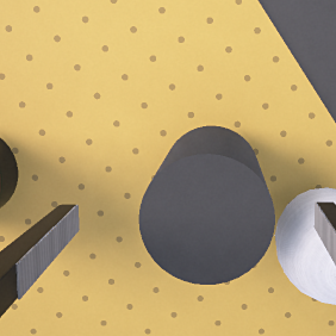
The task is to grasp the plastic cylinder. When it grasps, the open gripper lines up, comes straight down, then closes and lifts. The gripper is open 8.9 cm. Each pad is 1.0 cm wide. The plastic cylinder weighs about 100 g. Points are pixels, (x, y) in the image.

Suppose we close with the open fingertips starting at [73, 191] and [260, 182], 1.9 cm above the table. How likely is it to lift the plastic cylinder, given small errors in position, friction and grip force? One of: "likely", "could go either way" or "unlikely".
could go either way
